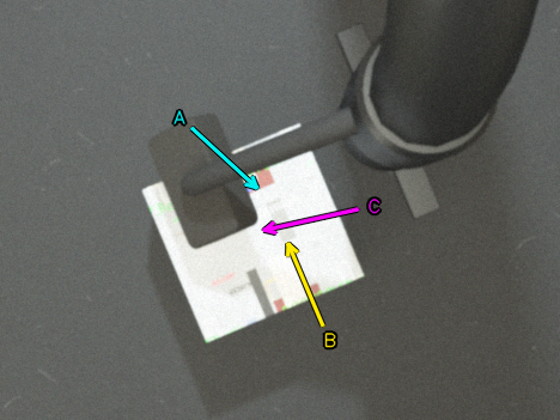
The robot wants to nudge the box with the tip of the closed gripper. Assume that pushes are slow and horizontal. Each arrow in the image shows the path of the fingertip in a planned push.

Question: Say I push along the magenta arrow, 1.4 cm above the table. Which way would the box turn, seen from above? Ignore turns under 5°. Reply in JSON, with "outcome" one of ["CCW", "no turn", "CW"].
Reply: {"outcome": "no turn"}
